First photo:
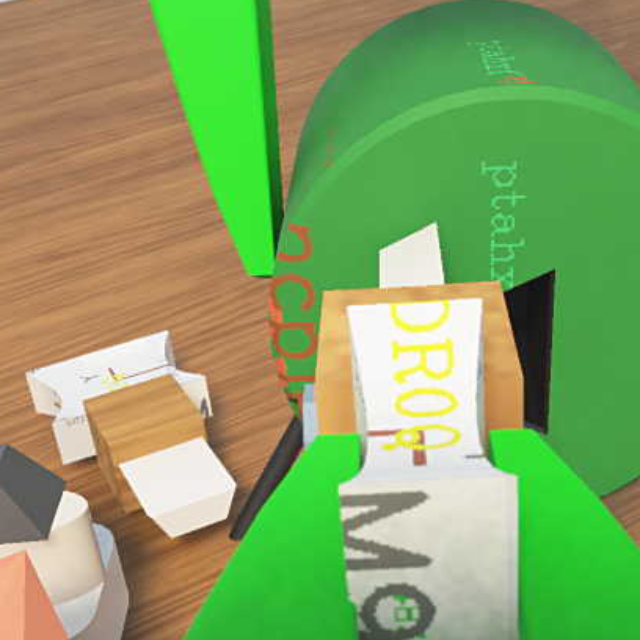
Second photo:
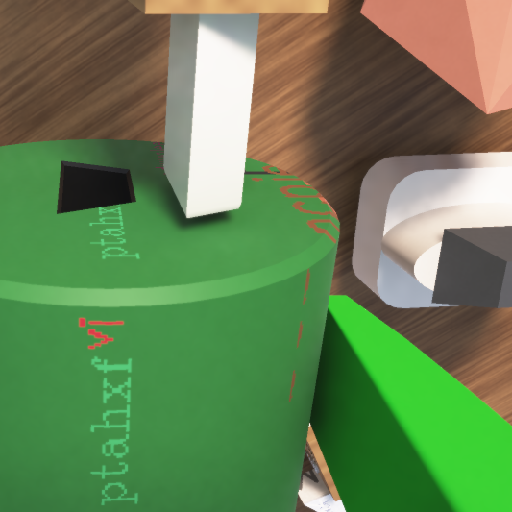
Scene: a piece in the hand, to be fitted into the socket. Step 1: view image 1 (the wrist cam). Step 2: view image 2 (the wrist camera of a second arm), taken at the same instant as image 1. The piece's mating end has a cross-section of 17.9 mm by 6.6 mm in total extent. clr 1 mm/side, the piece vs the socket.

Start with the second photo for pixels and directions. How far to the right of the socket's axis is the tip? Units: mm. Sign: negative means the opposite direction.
13.1
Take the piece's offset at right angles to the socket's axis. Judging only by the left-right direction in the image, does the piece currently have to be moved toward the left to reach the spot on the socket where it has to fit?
Yes
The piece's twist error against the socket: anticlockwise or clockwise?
The twist error is anticlockwise.
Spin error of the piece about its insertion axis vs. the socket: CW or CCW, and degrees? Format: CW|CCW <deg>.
CCW 2
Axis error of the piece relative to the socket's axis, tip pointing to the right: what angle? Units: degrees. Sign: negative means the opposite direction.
0
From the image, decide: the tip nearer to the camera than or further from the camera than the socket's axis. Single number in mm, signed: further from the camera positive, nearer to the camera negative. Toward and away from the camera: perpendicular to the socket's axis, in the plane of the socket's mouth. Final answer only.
-8.2
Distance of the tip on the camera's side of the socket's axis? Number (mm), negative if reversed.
8.2
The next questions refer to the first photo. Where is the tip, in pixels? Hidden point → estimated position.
[410, 294]
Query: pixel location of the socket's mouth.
[511, 356]
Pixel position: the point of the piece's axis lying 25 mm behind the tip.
[417, 395]
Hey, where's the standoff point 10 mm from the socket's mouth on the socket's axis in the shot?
[520, 395]
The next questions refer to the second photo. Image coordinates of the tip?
[201, 193]
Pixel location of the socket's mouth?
[95, 184]
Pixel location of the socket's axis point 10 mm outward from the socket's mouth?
[96, 108]
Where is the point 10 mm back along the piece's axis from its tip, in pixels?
[207, 108]
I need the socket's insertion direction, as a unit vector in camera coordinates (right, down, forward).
[0.00, 0.91, 0.41]
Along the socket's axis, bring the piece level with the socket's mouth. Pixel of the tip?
[200, 208]
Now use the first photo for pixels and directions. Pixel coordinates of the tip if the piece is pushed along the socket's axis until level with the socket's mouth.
[410, 287]
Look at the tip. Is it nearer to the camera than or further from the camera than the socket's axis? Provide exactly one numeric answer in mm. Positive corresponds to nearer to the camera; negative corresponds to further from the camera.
11.1
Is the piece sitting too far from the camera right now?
No
